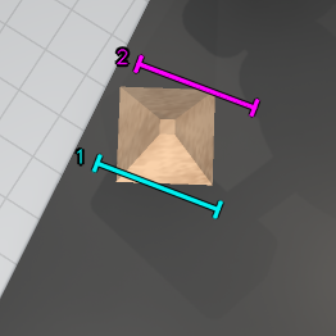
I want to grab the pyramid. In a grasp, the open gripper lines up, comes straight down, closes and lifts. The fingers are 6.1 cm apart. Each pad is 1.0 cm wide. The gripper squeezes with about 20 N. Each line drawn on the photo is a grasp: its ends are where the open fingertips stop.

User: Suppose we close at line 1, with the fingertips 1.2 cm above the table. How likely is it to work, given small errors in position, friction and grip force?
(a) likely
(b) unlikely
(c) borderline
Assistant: b
